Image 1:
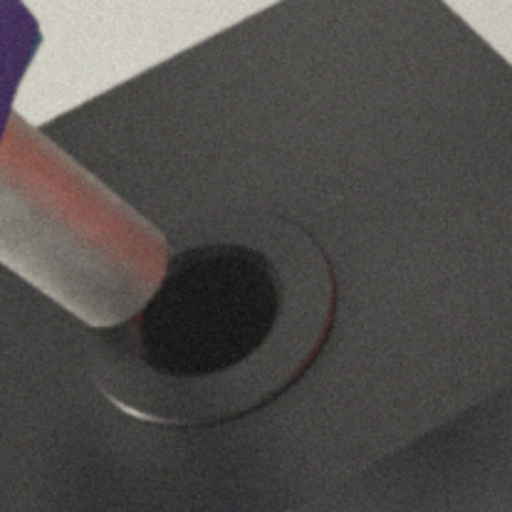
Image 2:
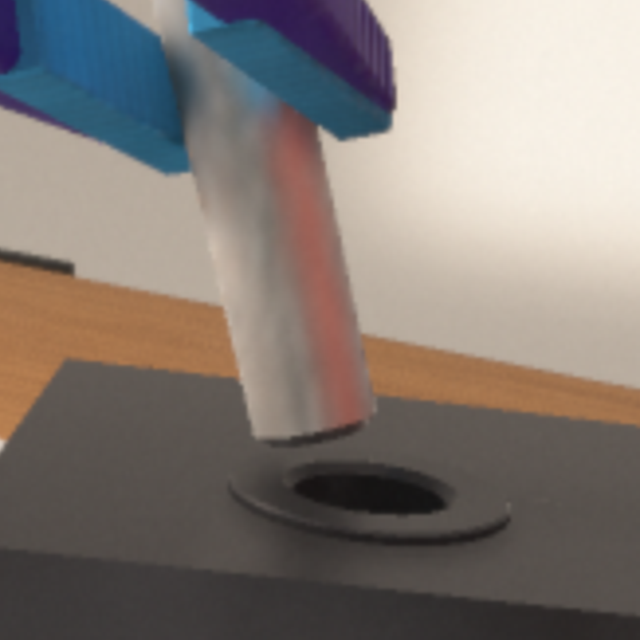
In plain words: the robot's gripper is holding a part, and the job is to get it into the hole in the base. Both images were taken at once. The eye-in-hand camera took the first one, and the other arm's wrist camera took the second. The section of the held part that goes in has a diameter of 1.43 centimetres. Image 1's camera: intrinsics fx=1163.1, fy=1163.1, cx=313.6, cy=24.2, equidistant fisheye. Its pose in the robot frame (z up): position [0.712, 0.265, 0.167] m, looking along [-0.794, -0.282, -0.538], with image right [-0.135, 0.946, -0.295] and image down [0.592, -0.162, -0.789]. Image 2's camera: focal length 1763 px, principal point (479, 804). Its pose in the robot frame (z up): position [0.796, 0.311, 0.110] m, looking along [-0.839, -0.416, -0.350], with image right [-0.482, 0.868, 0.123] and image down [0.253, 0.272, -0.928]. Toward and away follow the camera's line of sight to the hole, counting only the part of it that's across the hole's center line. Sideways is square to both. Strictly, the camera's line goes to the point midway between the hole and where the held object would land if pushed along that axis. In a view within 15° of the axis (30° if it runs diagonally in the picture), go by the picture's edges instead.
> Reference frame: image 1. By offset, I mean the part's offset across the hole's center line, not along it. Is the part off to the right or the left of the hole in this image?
The left

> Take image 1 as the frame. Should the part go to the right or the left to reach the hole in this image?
The right

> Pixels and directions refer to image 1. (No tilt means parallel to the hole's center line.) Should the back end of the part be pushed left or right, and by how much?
Right, 18°

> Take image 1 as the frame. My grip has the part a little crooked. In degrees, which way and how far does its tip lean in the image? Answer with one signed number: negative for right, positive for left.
-18°

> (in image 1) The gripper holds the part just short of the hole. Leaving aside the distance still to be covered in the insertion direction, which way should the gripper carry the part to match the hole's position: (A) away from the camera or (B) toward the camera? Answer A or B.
B

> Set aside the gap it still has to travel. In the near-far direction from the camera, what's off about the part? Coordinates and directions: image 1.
It's too far from the camera.
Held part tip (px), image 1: (129, 280)
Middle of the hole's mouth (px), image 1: (204, 308)
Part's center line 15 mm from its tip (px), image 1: (45, 216)
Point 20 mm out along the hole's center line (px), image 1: (145, 200)
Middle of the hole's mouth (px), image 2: (371, 487)
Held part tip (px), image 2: (318, 435)
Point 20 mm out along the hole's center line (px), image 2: (390, 307)
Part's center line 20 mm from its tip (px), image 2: (278, 256)
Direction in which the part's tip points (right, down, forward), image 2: [0.18, 0.91, 0.37]
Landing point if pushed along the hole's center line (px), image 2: (315, 464)
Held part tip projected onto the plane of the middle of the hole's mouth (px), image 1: (139, 297)

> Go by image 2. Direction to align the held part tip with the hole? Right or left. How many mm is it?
Right, 6.5 mm

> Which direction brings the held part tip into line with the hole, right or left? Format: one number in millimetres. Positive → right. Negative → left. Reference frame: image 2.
+6.5
